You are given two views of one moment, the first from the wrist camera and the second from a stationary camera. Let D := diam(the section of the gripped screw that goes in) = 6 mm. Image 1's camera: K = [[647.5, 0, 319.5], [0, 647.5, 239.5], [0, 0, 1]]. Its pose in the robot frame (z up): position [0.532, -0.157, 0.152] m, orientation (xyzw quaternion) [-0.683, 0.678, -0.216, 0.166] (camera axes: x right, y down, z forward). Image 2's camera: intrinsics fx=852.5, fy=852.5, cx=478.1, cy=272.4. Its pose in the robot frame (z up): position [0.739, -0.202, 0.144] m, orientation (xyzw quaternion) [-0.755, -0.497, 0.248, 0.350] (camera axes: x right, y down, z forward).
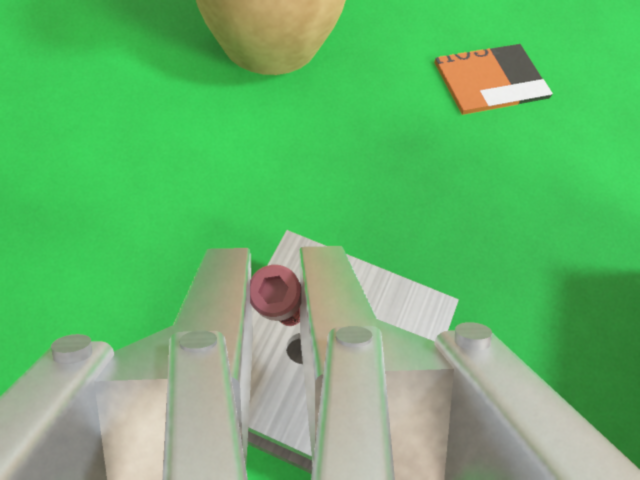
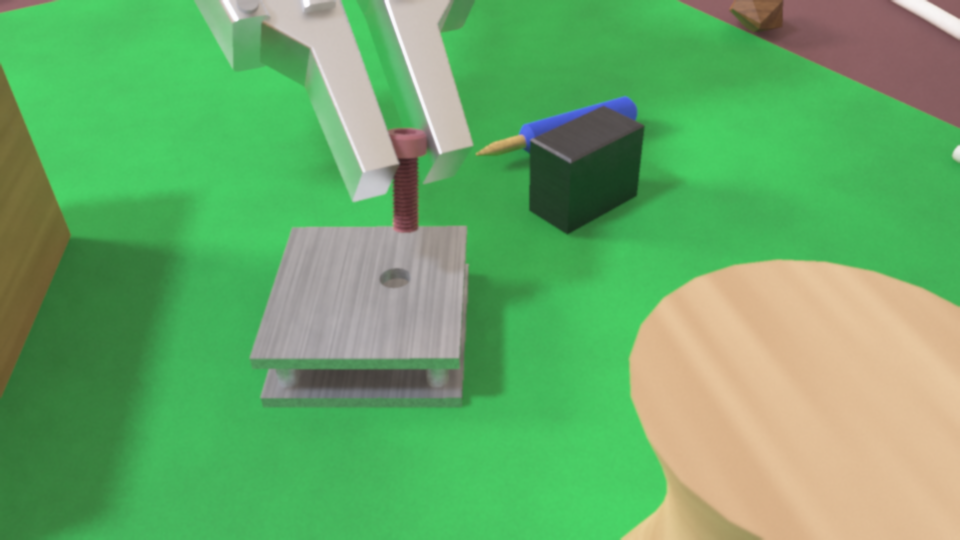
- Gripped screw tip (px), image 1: (290, 312)
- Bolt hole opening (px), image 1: (302, 348)
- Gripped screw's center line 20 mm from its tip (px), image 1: (275, 292)
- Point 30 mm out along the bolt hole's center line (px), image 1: (310, 286)
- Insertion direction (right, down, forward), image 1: [-0.07, 0.52, 0.85]
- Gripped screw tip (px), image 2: (405, 229)
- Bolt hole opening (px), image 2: (395, 278)
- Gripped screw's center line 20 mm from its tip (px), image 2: (405, 141)
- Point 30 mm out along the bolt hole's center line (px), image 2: (382, 170)
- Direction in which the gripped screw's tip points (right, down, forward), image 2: [-0.03, 0.93, 0.38]
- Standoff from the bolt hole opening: 15 mm
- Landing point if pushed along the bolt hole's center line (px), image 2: (410, 279)
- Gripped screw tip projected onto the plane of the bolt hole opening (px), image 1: (288, 340)

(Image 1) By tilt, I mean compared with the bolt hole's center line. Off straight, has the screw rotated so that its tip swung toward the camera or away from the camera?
Away from the camera

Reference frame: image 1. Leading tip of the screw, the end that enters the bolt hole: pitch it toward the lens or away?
Toward the lens

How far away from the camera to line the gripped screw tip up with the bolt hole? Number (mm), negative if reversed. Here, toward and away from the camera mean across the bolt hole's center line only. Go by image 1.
-2

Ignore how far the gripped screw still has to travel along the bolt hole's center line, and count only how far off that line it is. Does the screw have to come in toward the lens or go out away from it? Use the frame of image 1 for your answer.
in

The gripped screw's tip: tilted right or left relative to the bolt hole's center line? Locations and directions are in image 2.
Left

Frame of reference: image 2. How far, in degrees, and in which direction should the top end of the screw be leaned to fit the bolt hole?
5° to the left

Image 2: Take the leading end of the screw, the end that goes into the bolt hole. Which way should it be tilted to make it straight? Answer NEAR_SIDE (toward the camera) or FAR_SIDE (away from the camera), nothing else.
FAR_SIDE

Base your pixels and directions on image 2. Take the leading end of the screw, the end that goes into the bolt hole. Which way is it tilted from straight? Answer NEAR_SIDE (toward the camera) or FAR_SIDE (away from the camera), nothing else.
NEAR_SIDE
